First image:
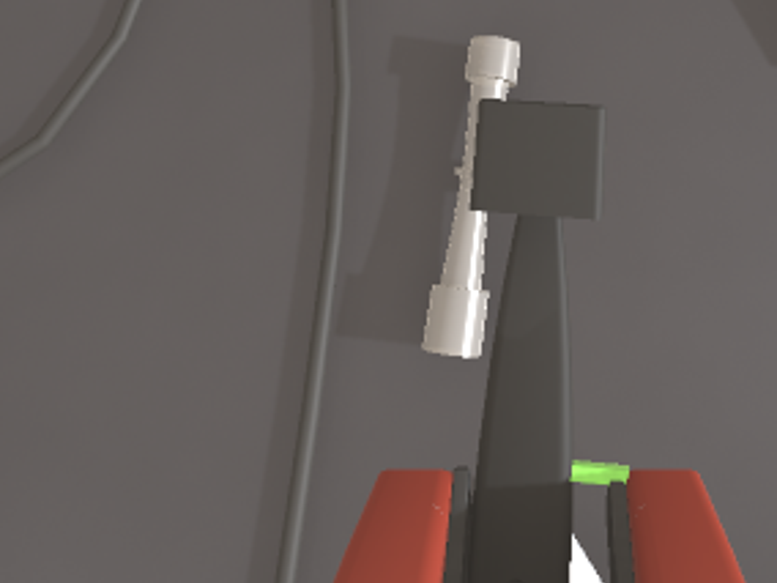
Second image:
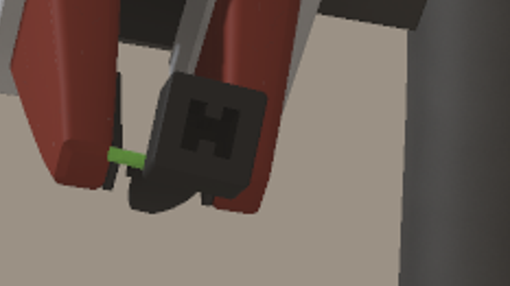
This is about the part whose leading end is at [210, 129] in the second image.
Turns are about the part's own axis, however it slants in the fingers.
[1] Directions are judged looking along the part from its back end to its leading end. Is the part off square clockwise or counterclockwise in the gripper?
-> counterclockwise
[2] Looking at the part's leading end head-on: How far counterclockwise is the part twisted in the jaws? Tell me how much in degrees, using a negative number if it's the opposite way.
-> -5
